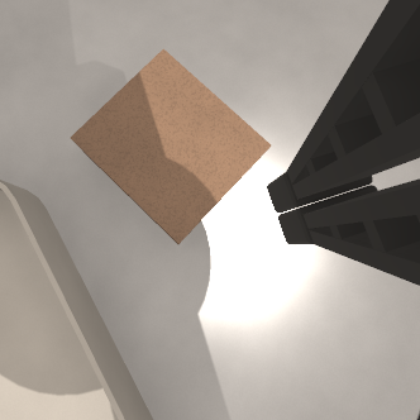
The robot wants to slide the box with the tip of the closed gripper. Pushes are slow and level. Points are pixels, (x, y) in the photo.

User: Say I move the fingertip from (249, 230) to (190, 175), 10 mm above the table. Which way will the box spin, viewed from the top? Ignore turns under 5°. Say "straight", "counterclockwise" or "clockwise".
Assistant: straight
